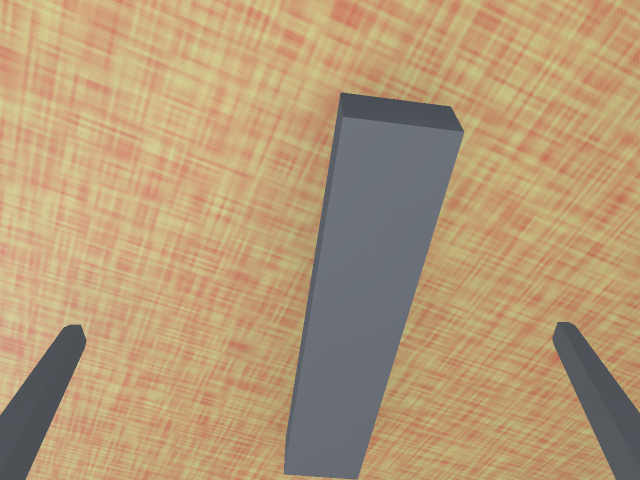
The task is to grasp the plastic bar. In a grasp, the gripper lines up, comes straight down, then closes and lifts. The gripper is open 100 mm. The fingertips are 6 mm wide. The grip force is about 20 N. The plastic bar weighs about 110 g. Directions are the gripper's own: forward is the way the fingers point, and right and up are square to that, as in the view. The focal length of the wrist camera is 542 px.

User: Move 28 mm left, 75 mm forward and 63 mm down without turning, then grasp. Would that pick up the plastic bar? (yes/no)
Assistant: no

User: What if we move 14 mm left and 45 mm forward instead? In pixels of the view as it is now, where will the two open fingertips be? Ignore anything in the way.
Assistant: (89, 218) and (446, 216)

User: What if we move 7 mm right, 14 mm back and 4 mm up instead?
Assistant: (91, 368) and (625, 365)

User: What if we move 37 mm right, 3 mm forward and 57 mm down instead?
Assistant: (272, 470) and (631, 468)

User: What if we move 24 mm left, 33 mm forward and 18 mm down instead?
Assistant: (54, 294) and (411, 293)
